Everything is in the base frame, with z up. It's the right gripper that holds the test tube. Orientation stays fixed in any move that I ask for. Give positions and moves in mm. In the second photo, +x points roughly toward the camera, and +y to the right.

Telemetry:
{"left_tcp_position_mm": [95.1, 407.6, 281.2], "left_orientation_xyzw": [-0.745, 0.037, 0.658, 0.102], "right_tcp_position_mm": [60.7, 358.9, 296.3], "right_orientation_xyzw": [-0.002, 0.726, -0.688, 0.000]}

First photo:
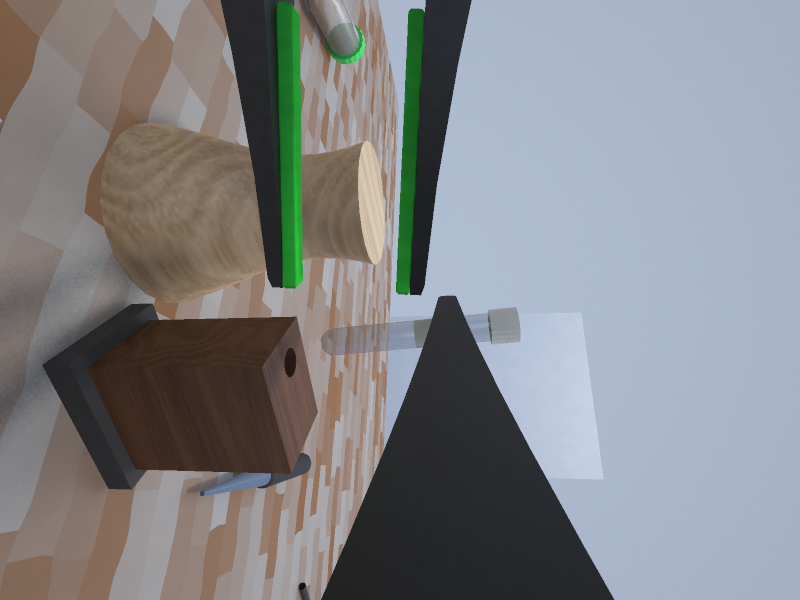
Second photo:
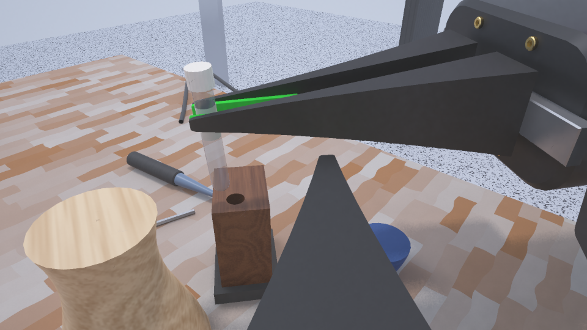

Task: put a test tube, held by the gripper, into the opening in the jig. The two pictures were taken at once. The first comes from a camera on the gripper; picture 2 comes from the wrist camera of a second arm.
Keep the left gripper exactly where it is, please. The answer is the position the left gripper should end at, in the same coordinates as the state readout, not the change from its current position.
[95.1, 407.6, 281.2]
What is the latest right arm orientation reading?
[-0.002, 0.726, -0.688, 0.000]
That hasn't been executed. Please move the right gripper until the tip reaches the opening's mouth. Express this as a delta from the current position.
[-3.2, 5.6, -8.6]
